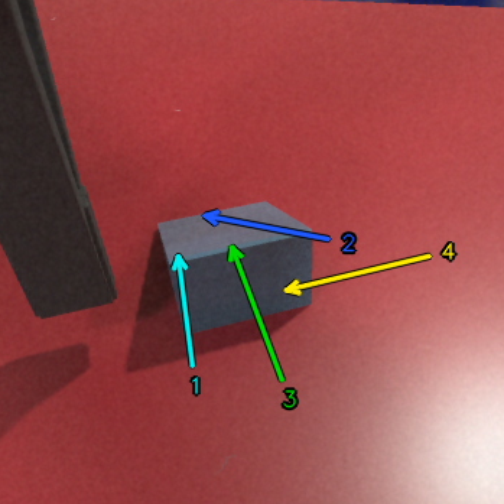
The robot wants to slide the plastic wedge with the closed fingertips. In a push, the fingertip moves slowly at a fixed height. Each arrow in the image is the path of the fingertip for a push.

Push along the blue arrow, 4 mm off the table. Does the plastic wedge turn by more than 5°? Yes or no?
Yes
